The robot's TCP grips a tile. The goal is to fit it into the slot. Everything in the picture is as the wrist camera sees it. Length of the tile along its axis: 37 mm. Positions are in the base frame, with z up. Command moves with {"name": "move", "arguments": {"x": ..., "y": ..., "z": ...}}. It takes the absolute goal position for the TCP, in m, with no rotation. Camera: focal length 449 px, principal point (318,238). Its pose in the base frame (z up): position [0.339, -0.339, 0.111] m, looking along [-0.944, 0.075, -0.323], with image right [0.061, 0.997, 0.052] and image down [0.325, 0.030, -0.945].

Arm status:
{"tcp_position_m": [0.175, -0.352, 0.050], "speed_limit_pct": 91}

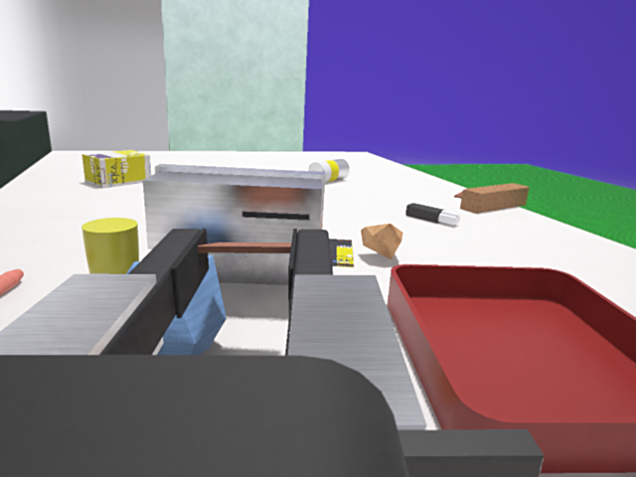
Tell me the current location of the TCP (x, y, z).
[0.175, -0.352, 0.050]

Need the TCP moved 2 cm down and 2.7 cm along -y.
{"name": "move", "arguments": {"x": 0.175, "y": -0.379, "z": 0.030}}
